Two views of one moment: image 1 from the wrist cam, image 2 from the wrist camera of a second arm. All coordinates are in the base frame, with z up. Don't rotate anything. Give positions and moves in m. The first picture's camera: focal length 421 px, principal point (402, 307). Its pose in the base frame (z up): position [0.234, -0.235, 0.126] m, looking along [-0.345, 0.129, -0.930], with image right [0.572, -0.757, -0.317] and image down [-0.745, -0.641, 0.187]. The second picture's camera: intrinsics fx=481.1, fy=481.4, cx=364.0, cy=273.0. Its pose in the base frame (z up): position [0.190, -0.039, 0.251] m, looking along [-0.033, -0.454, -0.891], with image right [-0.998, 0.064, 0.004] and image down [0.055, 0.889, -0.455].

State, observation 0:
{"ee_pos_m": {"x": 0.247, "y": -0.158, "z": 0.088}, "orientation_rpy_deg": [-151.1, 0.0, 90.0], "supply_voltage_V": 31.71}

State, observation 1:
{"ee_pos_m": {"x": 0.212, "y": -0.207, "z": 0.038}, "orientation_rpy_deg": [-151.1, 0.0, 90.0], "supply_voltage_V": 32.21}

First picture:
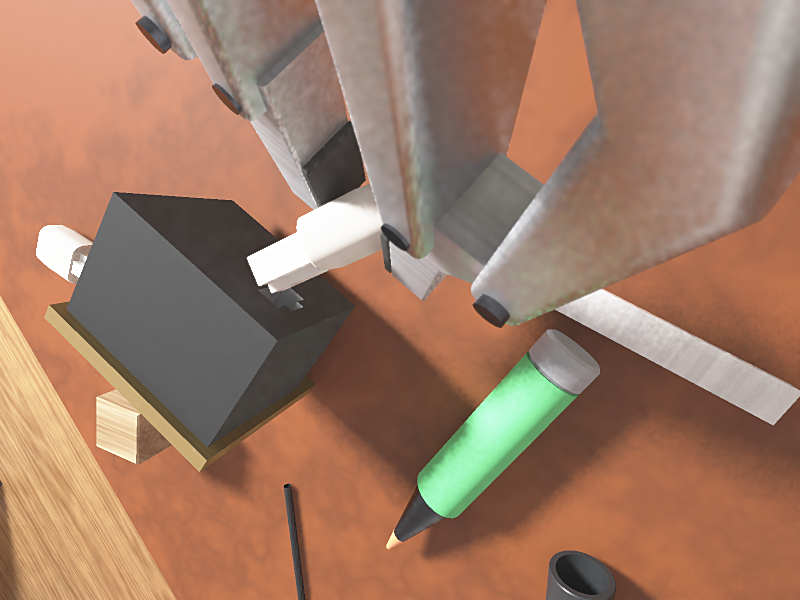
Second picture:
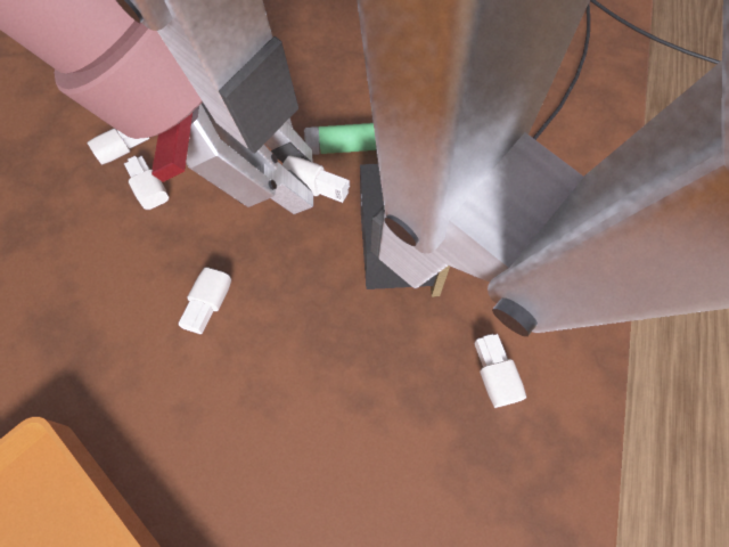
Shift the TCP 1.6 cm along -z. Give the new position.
{"x": 0.212, "y": -0.207, "z": 0.022}

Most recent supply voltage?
32.21 V
